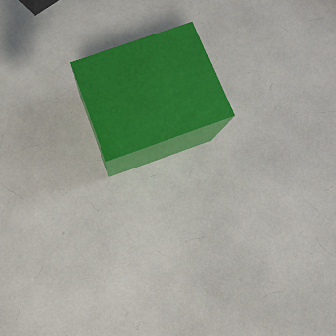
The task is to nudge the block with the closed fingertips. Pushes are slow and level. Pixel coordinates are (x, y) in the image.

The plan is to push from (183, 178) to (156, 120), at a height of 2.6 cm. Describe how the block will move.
It slides along with almost no turn.
